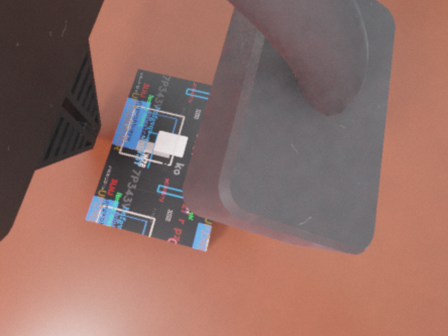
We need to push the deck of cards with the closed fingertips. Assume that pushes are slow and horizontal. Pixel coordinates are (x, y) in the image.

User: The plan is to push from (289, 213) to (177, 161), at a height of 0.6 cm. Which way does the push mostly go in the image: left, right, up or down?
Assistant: left

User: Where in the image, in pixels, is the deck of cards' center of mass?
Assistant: (171, 156)

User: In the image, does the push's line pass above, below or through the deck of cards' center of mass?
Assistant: Through it

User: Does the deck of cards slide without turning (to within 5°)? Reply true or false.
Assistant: true
